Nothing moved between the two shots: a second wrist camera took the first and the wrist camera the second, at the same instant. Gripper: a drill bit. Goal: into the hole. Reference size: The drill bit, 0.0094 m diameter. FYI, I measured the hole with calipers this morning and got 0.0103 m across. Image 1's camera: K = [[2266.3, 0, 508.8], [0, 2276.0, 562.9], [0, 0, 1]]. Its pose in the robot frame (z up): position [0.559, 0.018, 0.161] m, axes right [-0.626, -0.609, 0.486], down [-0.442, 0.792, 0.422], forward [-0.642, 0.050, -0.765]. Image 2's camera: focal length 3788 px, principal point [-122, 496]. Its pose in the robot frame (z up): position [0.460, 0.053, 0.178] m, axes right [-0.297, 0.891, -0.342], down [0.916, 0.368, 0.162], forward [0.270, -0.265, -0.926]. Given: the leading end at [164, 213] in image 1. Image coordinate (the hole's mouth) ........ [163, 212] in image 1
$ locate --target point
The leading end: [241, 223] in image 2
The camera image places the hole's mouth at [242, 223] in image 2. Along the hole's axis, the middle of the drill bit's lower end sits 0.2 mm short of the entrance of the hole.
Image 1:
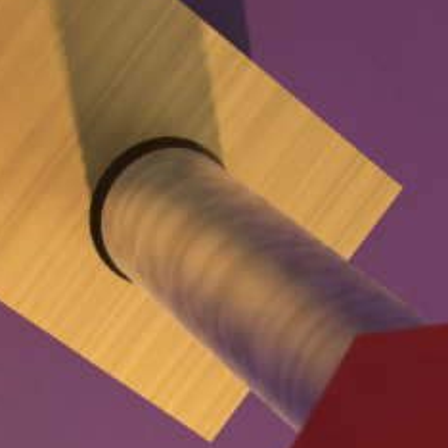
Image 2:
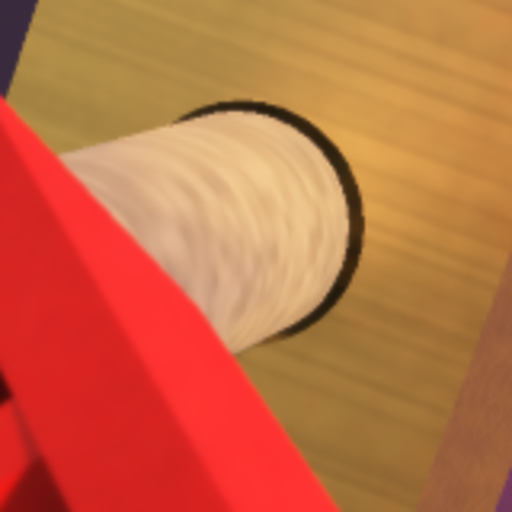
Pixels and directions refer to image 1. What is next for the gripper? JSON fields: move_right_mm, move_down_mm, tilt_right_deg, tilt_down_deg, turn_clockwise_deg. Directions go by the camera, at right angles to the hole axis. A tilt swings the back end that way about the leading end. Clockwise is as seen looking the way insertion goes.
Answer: {"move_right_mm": 0.0, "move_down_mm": 0.0, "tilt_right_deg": 0, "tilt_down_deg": 0, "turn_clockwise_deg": 0}
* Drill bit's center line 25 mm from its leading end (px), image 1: [324, 346]
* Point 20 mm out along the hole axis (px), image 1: [288, 315]
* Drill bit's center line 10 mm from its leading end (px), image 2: [176, 248]
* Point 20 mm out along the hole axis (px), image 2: [104, 275]
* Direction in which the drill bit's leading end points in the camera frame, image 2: [0.34, -0.16, 0.92]
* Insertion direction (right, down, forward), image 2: [0.34, -0.16, 0.93]
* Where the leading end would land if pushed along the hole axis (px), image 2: [242, 223]
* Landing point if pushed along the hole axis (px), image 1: [163, 213]
